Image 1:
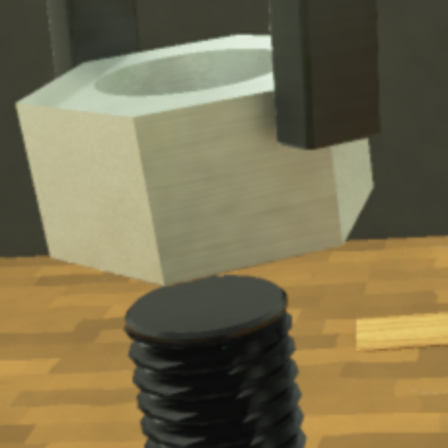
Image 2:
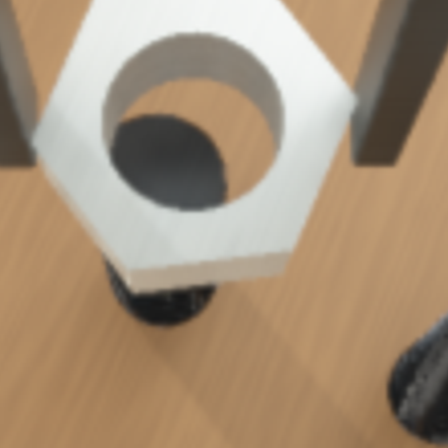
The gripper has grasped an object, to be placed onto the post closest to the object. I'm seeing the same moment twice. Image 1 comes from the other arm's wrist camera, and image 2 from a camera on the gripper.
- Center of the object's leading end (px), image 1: [217, 223]
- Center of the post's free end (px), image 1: [205, 302]
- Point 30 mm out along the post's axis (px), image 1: [175, 89]
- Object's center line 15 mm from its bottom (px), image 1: [199, 112]
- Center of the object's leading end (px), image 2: [192, 159]
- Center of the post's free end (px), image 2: [155, 180]
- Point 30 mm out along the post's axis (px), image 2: [149, 122]
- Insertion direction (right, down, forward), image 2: [0.08, 0.13, 0.99]
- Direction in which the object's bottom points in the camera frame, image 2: [0.08, 0.09, 0.99]
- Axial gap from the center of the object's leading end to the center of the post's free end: 12.8 mm
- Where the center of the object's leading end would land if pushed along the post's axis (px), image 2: [192, 181]
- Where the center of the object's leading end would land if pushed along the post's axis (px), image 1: [229, 311]

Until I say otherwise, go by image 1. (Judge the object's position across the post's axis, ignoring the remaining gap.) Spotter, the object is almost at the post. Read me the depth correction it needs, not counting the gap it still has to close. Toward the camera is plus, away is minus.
-5.0 mm

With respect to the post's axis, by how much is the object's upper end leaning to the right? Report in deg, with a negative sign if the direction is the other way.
-1.6

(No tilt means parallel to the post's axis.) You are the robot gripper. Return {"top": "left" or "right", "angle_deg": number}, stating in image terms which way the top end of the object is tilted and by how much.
{"top": "left", "angle_deg": 1.6}
